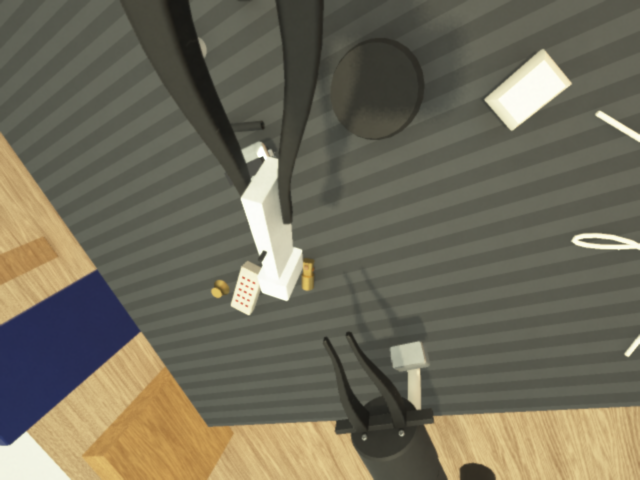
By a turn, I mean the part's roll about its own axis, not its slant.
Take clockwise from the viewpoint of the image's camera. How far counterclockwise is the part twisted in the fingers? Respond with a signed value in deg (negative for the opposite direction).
-20

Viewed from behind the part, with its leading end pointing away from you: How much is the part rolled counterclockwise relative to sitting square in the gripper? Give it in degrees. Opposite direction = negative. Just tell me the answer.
-20
